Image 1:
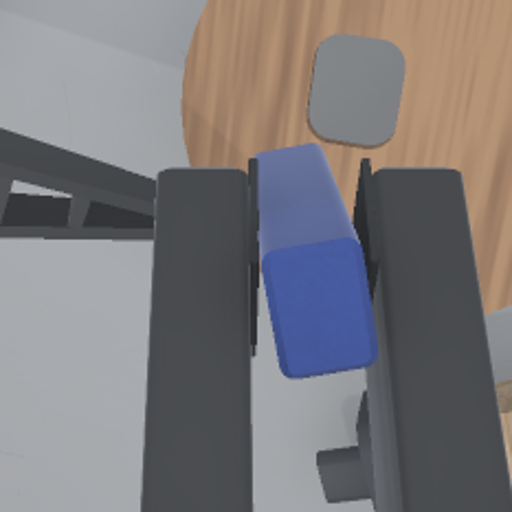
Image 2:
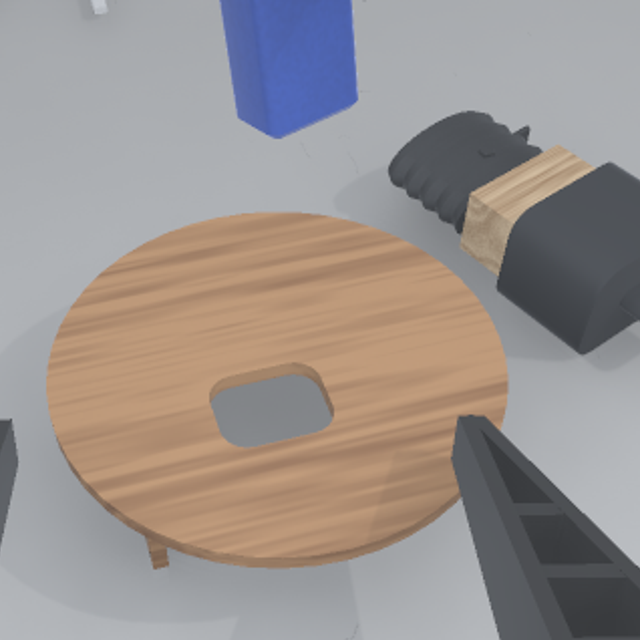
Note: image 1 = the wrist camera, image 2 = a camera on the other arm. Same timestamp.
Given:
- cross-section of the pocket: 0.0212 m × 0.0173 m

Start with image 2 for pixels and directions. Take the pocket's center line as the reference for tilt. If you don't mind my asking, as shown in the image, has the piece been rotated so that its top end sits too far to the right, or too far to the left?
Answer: Its top end sits 7.5° too far to the left.

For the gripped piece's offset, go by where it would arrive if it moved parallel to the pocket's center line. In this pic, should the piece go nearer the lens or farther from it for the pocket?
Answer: Farther

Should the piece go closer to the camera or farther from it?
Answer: Farther

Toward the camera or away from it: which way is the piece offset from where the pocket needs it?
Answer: Toward

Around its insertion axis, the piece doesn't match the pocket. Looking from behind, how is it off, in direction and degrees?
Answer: Counter-clockwise by 17.1°

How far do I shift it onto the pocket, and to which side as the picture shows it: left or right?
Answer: 3.3 mm to the left

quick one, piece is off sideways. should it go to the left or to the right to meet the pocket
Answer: to the left

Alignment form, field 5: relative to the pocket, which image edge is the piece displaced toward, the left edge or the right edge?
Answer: Right edge

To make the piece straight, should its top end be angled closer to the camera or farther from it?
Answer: It should be angled closer to the camera.

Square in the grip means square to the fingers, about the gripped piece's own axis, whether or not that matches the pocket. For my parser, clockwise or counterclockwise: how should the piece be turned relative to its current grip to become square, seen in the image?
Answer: clockwise

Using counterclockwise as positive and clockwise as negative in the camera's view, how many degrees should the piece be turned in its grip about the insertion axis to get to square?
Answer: -10.4°
